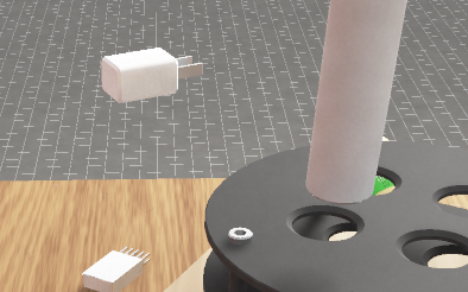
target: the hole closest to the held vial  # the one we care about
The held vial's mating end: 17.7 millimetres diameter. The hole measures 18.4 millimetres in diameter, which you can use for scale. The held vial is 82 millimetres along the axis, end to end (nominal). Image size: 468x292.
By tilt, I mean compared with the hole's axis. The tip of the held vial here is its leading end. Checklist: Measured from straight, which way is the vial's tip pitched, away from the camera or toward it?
The tip is pitched 2.2° away from the camera.
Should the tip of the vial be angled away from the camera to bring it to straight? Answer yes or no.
no
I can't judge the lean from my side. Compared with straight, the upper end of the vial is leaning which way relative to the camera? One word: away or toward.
toward
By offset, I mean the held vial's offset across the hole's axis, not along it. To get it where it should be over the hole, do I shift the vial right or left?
left
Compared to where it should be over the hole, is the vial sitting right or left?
right
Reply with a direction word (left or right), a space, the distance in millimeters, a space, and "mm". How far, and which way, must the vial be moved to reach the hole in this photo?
left 3 mm
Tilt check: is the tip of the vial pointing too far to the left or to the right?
left
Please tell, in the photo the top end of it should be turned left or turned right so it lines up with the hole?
left
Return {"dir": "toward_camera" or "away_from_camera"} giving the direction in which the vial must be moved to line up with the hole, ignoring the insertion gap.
{"dir": "away_from_camera"}
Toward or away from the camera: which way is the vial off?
Toward the camera
